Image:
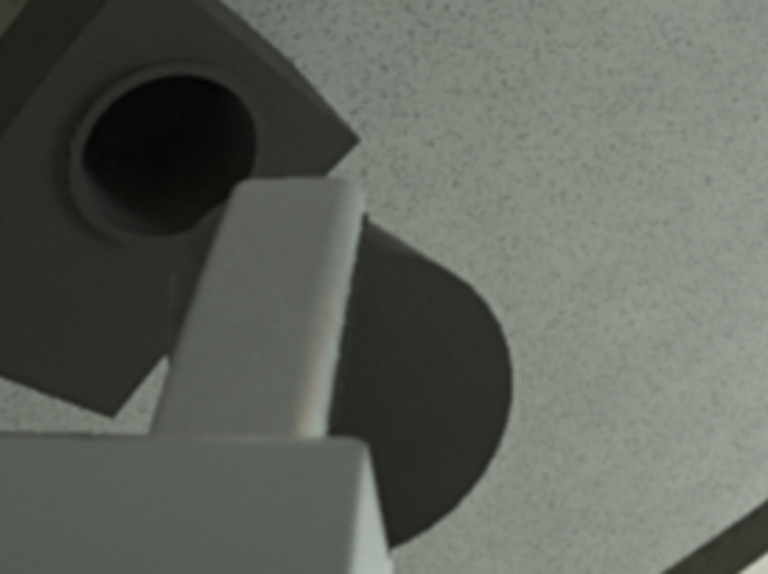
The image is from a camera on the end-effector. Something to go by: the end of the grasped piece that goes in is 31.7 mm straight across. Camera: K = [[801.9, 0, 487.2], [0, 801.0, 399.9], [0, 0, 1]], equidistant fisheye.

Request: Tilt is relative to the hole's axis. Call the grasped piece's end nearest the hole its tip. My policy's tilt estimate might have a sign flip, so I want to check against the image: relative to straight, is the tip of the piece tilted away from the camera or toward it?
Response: The tip is tilted away from the camera.

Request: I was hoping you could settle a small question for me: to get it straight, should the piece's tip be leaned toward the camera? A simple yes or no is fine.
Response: Yes

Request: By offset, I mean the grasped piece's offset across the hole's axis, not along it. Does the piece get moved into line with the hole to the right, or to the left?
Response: left

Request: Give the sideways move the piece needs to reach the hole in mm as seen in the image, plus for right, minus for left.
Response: -4.5 mm

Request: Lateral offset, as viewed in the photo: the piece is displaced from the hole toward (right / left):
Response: Right
